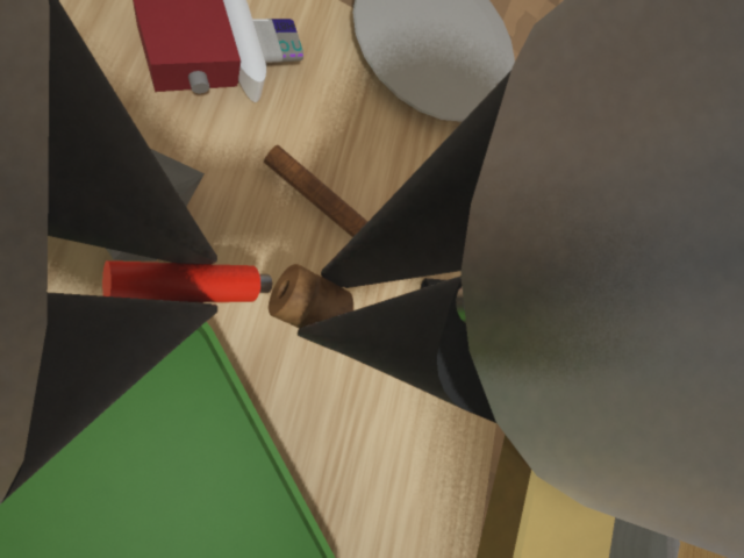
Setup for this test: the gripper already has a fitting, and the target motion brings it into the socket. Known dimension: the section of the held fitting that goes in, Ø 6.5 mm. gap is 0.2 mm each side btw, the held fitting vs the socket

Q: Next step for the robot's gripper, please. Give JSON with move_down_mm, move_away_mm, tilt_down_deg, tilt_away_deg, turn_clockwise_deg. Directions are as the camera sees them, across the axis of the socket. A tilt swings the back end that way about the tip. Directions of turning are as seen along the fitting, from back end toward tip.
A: {"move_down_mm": -0.6, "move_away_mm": -1.3, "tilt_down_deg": -23, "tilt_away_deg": 12, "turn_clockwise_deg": 0}

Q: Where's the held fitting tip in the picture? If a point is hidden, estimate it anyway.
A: (267, 283)

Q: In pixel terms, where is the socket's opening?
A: (283, 289)

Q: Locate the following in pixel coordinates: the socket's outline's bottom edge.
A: (278, 298)

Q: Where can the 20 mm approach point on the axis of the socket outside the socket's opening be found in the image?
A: (228, 262)

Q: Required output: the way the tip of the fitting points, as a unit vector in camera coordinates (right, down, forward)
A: [0.77, 0.01, 0.64]

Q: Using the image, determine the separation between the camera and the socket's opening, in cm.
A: 15.5 cm

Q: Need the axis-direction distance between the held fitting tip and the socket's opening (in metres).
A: 0.0050

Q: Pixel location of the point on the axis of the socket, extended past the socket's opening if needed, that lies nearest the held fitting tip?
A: (270, 282)

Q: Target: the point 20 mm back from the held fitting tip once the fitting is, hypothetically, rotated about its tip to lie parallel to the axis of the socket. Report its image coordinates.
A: (211, 256)
